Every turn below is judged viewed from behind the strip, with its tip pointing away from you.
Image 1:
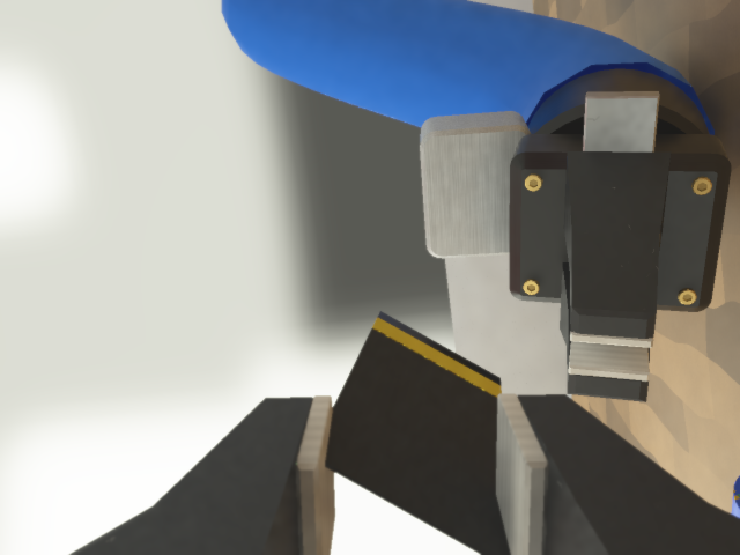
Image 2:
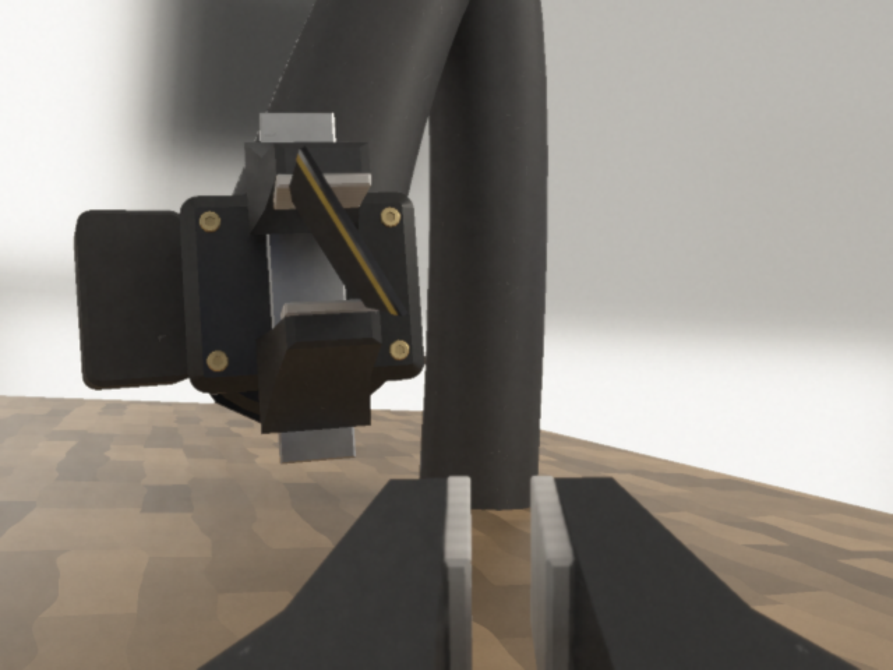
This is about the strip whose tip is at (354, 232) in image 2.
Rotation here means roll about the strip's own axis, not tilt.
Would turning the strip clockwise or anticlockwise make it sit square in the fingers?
Anticlockwise
